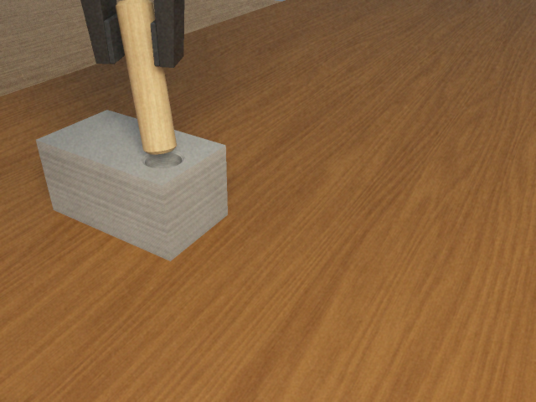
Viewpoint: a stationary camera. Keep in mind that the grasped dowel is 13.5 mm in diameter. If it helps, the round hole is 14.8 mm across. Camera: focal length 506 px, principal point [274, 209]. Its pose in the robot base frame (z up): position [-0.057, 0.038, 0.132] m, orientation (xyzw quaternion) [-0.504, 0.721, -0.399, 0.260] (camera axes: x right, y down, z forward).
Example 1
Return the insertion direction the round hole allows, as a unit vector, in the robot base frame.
[0.00, 0.00, -1.00]
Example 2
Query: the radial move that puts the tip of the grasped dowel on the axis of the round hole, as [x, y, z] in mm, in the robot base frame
[-1.8, -0.4, 0.0]
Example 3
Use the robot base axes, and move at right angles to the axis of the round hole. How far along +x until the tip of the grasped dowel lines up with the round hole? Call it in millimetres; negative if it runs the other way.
-1.8
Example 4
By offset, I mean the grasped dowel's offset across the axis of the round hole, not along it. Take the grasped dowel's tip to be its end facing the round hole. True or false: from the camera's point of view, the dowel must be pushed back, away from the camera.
False
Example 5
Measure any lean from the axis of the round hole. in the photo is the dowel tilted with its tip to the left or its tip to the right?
right
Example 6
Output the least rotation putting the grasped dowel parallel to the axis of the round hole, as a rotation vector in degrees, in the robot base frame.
[2, -14, 0]
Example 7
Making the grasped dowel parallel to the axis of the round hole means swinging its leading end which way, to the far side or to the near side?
far side
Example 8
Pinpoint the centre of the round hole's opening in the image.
[163, 158]
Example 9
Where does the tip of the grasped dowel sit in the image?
[160, 151]
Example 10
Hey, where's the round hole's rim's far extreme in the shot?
[162, 150]
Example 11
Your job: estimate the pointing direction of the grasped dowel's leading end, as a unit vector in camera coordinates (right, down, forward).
[0.10, 0.93, 0.35]
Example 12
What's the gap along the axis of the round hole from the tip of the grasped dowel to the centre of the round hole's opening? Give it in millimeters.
2.5 mm
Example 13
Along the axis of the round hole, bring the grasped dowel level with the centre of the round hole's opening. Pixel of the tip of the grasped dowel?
[161, 156]
